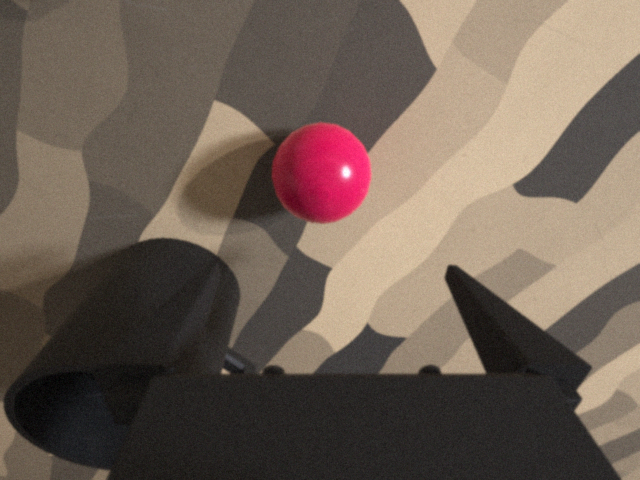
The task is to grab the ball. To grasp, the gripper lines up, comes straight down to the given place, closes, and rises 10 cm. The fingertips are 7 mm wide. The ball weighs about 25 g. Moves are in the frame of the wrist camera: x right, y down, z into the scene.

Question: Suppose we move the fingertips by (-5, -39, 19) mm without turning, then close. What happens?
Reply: It's held firmly, and lifts cleanly.
